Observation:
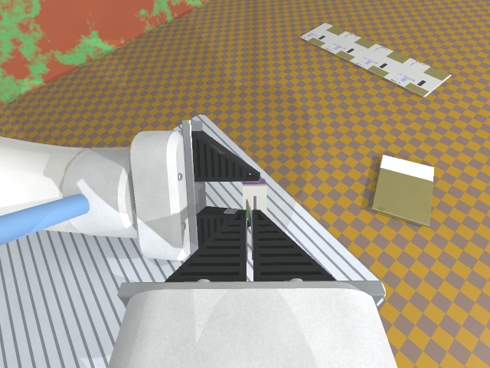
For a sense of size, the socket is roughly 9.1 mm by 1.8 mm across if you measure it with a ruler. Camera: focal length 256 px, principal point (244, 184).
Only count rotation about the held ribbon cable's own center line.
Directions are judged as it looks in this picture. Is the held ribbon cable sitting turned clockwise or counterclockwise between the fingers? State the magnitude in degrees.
counterclockwise, 18°

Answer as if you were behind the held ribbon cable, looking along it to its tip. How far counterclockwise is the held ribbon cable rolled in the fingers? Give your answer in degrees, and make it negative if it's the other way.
18
